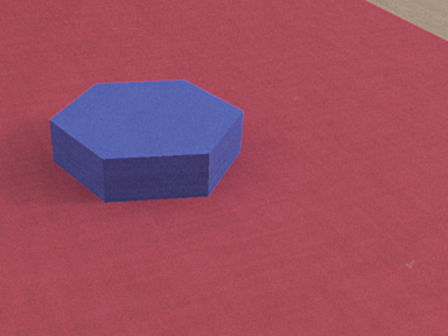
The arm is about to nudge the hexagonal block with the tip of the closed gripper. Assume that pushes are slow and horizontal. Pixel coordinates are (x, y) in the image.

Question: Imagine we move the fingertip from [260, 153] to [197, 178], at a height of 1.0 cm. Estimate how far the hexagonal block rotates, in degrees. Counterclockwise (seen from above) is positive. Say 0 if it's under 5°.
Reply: -15
